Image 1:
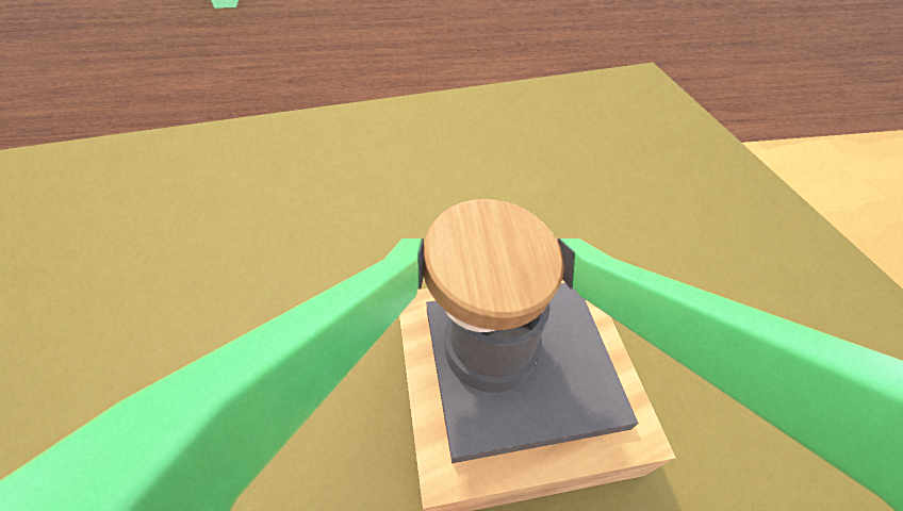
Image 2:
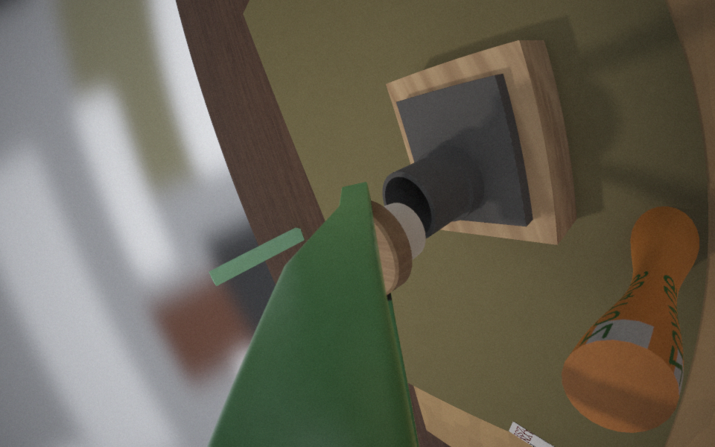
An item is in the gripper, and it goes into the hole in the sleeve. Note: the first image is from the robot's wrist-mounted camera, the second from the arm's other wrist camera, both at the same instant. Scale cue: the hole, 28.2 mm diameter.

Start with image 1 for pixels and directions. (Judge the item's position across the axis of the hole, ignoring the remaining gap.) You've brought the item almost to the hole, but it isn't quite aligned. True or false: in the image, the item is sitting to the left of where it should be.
True
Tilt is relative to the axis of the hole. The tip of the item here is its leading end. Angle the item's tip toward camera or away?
toward
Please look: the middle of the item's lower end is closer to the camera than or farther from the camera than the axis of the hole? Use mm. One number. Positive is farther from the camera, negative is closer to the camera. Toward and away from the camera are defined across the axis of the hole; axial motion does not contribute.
-4
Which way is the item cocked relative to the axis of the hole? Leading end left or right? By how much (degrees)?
Left, 6 degrees
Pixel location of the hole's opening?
(500, 300)
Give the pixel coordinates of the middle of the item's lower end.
(479, 295)
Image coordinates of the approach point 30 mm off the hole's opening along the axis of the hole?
(513, 242)
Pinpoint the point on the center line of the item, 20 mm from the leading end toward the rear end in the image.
(492, 260)
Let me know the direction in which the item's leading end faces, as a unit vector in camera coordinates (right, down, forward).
[-0.12, 0.55, 0.82]
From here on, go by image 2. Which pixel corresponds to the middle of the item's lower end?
(402, 230)
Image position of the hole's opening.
(407, 207)
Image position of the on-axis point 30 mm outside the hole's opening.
(354, 236)
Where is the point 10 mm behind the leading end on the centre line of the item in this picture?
(386, 239)
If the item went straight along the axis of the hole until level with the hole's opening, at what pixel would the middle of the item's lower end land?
(413, 223)
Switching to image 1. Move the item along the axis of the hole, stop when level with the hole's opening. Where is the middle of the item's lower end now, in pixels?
(477, 306)
